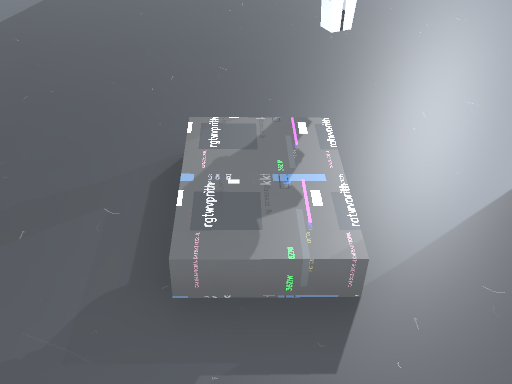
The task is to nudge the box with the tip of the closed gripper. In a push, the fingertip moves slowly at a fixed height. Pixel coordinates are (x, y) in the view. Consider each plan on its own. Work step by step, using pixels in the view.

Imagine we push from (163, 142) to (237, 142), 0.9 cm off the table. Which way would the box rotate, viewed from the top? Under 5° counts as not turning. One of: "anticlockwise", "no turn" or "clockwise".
Center of mass: (262, 193)
Looking along the push, its line passes 7.4 cm left of the center of mass.
Pushing on the left turns it clockwise.
Answer: clockwise

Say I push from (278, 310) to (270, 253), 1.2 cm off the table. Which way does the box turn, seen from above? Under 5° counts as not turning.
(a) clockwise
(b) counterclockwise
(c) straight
Center of mass: (262, 193)
The line of the push goes through the center of mass.
That leaves almost no lever to turn it.
Answer: c

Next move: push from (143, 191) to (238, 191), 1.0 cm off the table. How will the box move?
Center of mass: (262, 193)
Looking along the push, its line passes 0.9 cm left of the center of mass.
Pushing on the left turns it clockwise.
Answer: It slides, and turns clockwise by about 10° (seen from above).
